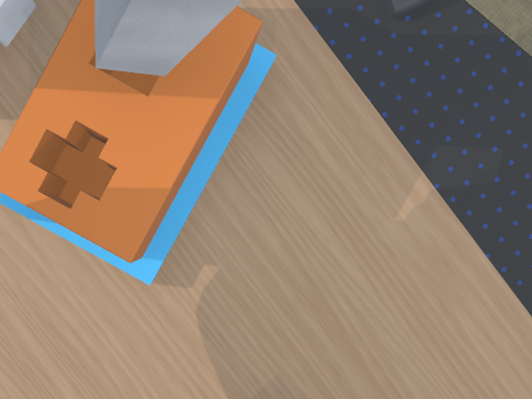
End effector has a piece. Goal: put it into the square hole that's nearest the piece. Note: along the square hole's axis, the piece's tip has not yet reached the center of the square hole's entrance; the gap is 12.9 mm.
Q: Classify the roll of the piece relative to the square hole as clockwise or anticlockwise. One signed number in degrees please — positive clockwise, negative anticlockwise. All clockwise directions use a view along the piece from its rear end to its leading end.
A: -29
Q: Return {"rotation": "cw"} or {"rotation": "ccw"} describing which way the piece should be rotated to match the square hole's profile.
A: {"rotation": "cw"}
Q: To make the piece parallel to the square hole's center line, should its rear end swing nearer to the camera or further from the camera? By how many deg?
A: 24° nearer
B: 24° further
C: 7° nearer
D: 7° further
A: D
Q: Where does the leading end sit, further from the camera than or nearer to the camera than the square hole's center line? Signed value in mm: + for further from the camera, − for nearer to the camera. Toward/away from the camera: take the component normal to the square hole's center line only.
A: 1.0
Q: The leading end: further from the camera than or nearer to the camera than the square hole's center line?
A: further
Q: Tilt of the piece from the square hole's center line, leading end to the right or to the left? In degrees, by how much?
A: 19° left
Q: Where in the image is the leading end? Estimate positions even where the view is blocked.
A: (130,36)
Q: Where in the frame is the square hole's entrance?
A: (134,49)
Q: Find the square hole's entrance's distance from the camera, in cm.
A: 25.0 cm
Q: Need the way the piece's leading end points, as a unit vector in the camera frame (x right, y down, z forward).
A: [-0.35, -0.07, 0.94]
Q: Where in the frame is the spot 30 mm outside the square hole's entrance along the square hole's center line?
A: (126,21)
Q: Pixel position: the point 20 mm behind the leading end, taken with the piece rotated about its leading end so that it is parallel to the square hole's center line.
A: (124,16)
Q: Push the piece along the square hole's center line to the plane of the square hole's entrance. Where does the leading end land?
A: (133,48)
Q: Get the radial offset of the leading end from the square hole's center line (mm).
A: 1.0
